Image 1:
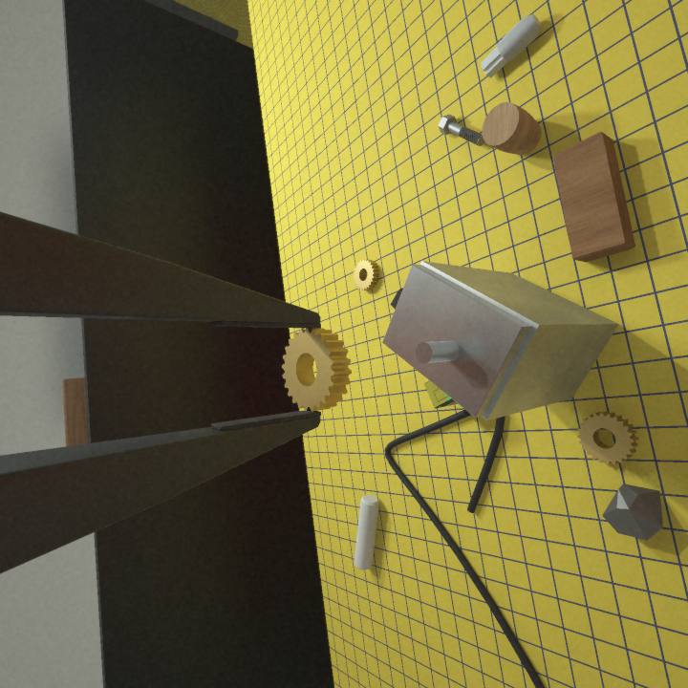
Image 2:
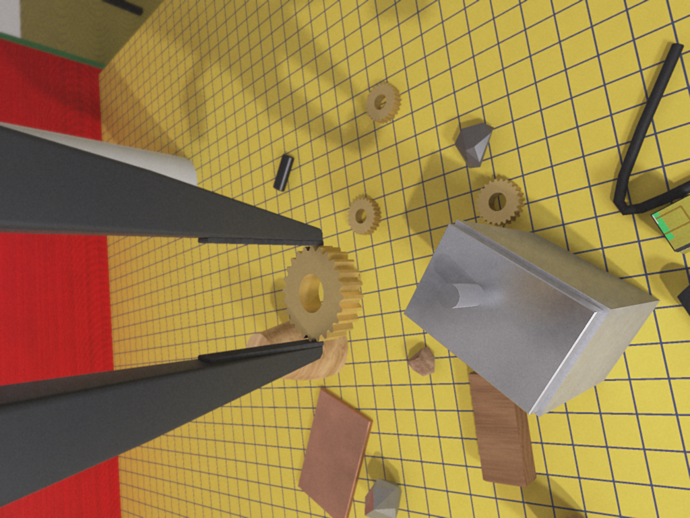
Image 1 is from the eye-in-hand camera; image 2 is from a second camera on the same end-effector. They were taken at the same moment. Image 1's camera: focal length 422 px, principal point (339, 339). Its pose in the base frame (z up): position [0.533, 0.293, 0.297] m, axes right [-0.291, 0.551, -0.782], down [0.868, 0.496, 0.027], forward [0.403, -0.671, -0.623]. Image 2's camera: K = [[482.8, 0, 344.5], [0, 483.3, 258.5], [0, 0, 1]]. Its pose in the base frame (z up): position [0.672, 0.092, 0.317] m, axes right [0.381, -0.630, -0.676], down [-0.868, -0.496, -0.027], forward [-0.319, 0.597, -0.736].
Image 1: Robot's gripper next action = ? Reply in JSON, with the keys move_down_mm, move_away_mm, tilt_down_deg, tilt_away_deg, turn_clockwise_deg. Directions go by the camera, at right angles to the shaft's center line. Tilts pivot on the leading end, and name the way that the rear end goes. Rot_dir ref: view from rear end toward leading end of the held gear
{"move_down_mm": -3.4, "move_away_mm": 5.6, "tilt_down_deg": 1, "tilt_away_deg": 5, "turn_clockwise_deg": 0}
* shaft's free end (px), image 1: (423, 352)
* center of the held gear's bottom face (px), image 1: (323, 368)
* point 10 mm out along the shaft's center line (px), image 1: (409, 353)
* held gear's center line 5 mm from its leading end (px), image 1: (313, 369)
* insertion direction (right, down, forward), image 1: [0.78, -0.03, 0.62]
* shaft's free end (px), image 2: (448, 296)
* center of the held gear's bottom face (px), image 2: (330, 292)
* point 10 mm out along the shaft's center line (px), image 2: (435, 296)
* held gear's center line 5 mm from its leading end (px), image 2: (319, 292)
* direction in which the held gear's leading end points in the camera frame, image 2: [0.73, 0.00, 0.68]
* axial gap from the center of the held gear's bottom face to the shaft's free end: 65.6 mm
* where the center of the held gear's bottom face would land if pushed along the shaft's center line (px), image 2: (436, 288)
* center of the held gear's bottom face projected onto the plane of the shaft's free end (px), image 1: (433, 359)

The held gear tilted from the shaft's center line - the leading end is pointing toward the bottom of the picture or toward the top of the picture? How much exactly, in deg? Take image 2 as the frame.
up, 1°

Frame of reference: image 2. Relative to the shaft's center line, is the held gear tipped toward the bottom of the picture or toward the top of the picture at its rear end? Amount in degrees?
down, 1°
